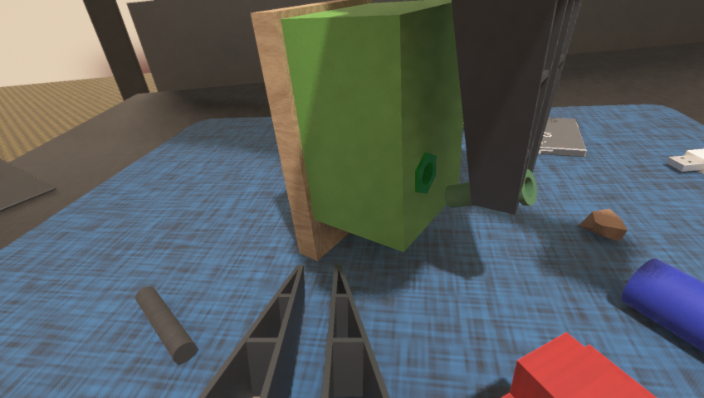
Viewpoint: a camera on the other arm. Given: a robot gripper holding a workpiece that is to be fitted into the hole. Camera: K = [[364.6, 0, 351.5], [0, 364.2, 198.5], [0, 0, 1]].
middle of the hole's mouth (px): [427, 173]
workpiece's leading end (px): [451, 196]
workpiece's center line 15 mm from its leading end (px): [488, 192]
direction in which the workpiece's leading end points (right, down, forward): [-0.66, 0.10, 0.75]
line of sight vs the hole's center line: 68 degrees
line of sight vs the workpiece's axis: 57 degrees
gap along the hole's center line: 9.9 mm
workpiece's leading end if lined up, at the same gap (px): [452, 179]
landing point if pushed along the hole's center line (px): [427, 190]

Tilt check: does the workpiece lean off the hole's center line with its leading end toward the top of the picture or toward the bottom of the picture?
down

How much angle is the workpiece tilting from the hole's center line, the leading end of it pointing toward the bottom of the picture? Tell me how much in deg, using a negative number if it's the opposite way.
18

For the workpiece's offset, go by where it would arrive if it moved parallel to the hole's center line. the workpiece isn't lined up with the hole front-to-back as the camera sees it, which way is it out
back, away from the camera

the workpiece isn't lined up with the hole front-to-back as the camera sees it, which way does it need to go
forward, toward the camera

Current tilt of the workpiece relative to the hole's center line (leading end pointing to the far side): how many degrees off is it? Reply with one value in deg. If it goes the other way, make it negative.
16

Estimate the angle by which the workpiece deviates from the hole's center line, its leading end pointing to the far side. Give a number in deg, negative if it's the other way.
16
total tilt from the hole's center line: 24 degrees
